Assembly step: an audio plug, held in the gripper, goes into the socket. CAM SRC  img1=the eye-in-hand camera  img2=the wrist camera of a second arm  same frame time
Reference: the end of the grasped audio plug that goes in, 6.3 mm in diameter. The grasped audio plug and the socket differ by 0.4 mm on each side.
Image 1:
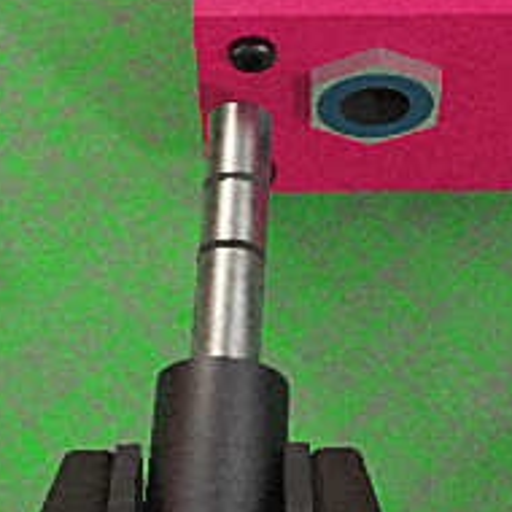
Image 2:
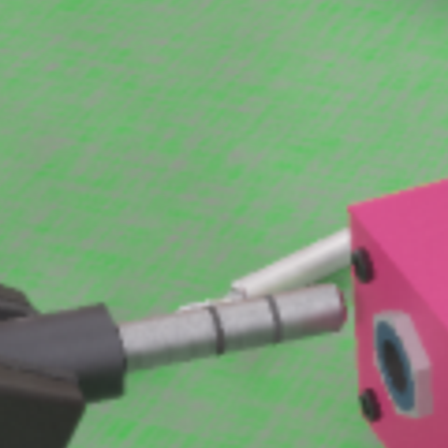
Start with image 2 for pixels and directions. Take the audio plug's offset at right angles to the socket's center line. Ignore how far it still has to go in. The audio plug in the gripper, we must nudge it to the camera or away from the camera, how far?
To the camera, 9.7 mm.

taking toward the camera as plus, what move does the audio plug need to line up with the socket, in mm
+9.7 mm

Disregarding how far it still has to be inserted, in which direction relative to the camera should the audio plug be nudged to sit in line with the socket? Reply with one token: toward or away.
toward

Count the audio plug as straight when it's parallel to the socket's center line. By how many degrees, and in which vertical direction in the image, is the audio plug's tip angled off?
5° down

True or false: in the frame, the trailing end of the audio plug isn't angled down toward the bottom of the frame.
True

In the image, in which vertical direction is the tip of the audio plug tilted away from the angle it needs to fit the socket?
Down

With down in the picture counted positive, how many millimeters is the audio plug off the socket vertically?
-9.2 mm

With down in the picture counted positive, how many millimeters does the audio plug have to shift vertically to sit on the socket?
9.2 mm
